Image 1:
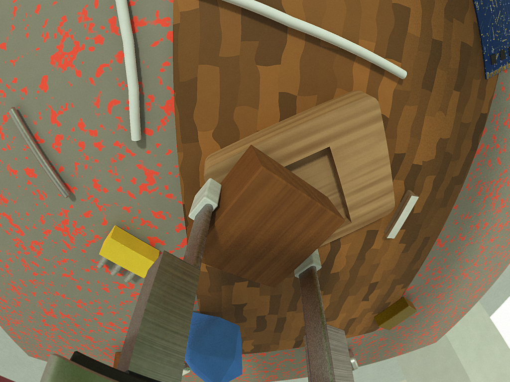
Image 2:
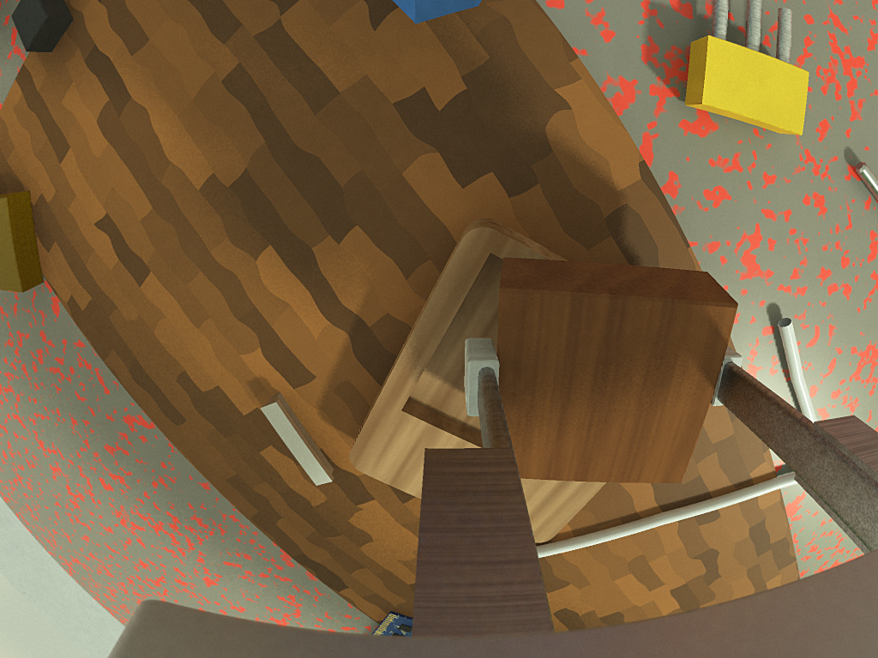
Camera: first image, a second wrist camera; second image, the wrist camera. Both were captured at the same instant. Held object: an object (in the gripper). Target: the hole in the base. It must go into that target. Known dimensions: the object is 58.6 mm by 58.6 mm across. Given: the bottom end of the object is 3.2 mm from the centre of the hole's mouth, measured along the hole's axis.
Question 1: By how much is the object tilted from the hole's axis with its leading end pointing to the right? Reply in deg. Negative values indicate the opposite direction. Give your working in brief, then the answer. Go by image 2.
Leading end at (596, 355)
20 mm back along its center line: (605, 393)
If it were straight, that would be at (610, 390)
The difference has a component of 5.2 px to the left
At about 3.74 px/mm, that's 5.2 / 3.74 = 1.4 mm
Its tail end leans asin(1.4 / 20) = 4° that way, so its leading end points to the right
So: +4
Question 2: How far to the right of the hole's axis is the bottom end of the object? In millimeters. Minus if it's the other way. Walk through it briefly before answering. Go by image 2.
Leading end at (596, 355), hole at (528, 381)
Gap along the axis ≈ 3.2 mm
Pushed straight in, it lands at (594, 351)
Its miss has a component of 71.8 px to the right
Scale that way ≈ 3.22 px/mm
Offset = 71.8 / 3.22 = 22.3 mm
So: +22.3
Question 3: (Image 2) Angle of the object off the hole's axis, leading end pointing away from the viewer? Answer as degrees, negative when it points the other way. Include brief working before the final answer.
Leading end at (596, 355)
20 mm back along its center line: (605, 393)
If it were straight, that would be at (610, 390)
The difference has a component of 1.9 px away from the viewer
At about 3.14 px/mm, that's 1.9 / 3.14 = 0.6 mm
Its tail end leans asin(0.6 / 20) = 2° that way, so its leading end points toward the viewer
So: -2
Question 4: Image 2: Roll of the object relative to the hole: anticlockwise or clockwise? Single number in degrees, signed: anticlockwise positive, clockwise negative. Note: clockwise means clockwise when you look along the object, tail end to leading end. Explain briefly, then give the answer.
Across its leading end, its midline runs from (502, 350) to (684, 360)
Matched to the hole, that would run from (515, 311) to (665, 394)
So it's rolled about 27° anticlockwise
So: +27
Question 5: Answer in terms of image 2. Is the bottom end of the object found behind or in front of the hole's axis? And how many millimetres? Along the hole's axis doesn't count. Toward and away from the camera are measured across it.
4.5 mm in front
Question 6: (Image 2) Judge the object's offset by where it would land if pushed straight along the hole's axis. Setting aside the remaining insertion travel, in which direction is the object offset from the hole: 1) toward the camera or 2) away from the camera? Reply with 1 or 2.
1
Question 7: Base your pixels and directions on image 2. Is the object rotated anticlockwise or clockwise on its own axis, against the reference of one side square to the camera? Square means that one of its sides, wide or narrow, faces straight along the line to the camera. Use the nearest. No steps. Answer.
clockwise
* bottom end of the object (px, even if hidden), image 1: (259, 211)
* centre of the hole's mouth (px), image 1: (296, 209)
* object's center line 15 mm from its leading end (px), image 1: (265, 228)
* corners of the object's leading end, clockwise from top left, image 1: (251, 145), (325, 196), (265, 259), (188, 226)
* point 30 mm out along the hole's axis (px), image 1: (310, 245)
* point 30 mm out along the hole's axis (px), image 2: (534, 439)
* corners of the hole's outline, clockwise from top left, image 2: (490, 252), (659, 347), (554, 479), (401, 410)
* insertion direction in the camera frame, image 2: [0.10, -0.39, 0.91]
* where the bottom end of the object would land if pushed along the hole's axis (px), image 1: (258, 208)
